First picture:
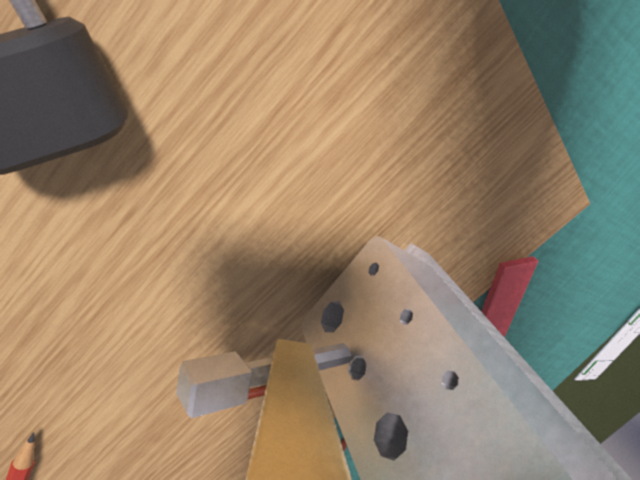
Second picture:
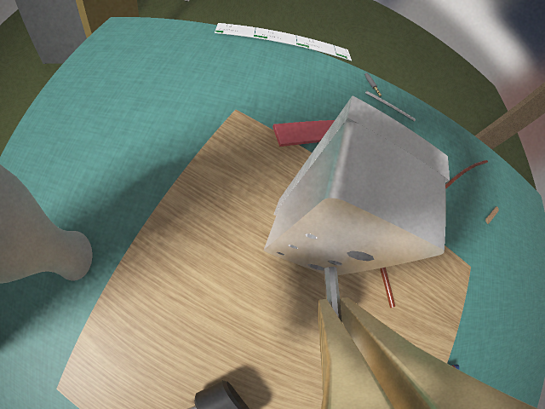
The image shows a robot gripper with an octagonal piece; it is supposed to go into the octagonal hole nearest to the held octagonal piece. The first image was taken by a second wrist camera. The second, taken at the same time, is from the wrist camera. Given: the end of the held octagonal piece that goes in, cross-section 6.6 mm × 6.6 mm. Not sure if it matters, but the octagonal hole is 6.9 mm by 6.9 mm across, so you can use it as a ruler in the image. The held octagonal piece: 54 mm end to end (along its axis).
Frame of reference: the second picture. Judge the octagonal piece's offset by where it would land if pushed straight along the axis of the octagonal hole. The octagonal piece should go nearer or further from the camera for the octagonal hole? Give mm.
Nearer, 5.9 mm.
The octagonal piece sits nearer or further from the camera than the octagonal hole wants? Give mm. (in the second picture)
Further, 5.9 mm.
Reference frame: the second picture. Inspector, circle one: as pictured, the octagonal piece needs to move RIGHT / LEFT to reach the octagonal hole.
Right
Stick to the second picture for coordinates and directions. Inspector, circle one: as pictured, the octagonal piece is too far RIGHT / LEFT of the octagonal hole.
Left
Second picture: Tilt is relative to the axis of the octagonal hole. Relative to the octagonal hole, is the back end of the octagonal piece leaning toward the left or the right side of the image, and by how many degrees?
Toward the right side, 21 degrees
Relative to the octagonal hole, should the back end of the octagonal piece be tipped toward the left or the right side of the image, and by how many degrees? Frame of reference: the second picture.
Toward the left side, 21 degrees
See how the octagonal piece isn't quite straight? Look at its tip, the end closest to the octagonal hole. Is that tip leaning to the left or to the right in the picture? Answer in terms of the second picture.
Left
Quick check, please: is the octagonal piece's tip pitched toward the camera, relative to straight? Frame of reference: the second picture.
No
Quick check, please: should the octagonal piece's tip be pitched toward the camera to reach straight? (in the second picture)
Yes
